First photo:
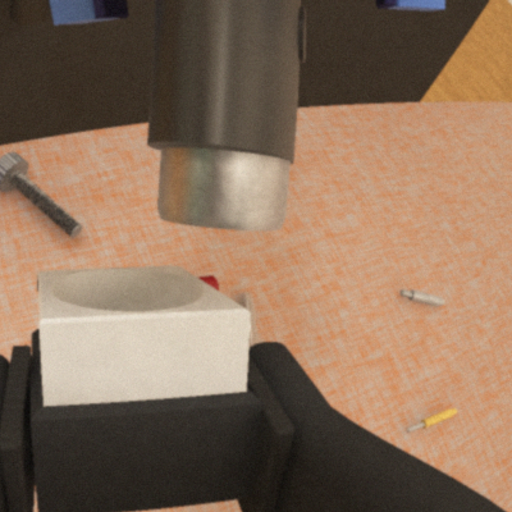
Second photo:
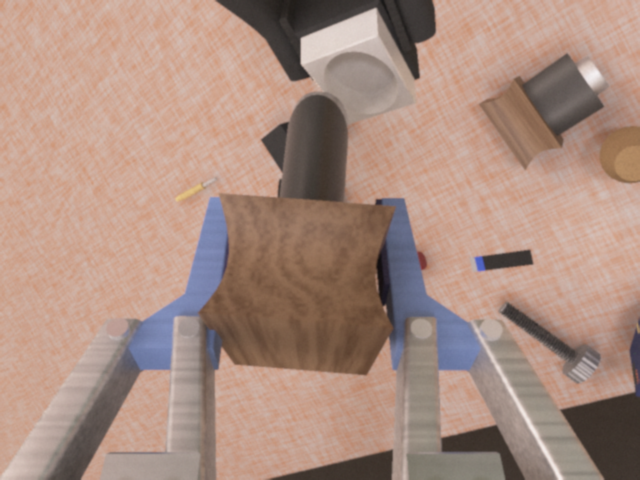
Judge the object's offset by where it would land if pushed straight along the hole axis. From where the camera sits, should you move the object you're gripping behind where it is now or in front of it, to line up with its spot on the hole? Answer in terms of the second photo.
In front
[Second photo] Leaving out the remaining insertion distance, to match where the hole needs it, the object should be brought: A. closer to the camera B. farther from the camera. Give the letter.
A
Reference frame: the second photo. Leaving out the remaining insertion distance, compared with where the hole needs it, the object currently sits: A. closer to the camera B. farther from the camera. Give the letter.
B
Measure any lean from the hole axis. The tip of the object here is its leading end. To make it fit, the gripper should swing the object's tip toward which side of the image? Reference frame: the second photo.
Left
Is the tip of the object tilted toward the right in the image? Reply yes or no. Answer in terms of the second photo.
yes
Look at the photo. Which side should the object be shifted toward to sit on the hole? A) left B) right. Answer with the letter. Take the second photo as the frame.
B
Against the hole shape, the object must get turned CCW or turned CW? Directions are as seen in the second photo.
CCW
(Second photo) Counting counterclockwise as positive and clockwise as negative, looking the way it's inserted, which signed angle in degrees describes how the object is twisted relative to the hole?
-28°
